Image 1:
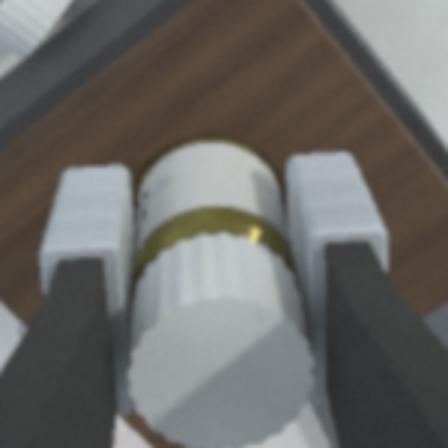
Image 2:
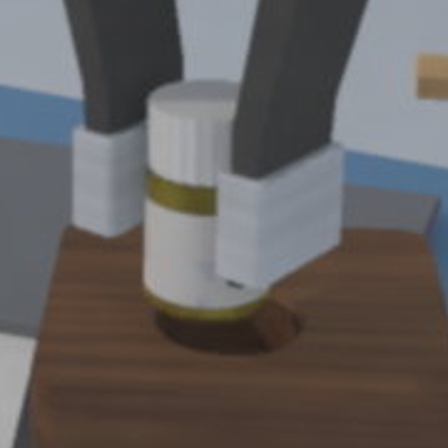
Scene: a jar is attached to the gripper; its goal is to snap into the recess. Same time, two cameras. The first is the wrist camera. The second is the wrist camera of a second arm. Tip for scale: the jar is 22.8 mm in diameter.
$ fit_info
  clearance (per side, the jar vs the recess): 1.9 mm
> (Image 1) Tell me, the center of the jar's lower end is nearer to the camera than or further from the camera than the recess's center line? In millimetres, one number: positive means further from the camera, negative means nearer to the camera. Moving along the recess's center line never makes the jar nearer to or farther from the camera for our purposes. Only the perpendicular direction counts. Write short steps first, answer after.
Image 1: leading end at [208, 194], recess at [207, 208]
Image 2: leading end at [206, 299], recess at [229, 319]
Let g be the gap along the axis, d the offset away from image 1's camera, and s the offset to the right in image 1
s ≈ 0.3 mm
In image 1 it looks -2.3 mm out along the axis: 0.53 g + 0.85 d = -2.3
In image 2 it looks 3.5 mm out along the axis: 0.89 g + 0.38 d + 0.26 s = 3.5
Solving: g = 6.8 mm, d = -7.0 mm
=> -7.0
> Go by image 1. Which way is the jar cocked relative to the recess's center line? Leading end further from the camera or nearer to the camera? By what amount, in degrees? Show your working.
Leading end at [208, 194]
30 mm back along its center line: [217, 321]
If it were straight, that would be at [217, 321]
The difference has a component of 0.0 px nearer to the camera
At about 6.66 px/mm, that's 0.0 / 6.66 = 0.0 mm
Its rear end leans asin(0.0 / 30) = 0° that way
=> 0°
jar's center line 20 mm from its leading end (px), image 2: [208, 199]
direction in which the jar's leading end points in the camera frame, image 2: [0.03, 0.94, 0.35]
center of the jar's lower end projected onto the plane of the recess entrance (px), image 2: [205, 332]
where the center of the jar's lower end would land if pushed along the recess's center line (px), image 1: [207, 172]
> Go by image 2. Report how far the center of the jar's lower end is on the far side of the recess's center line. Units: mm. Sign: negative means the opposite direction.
-5.5
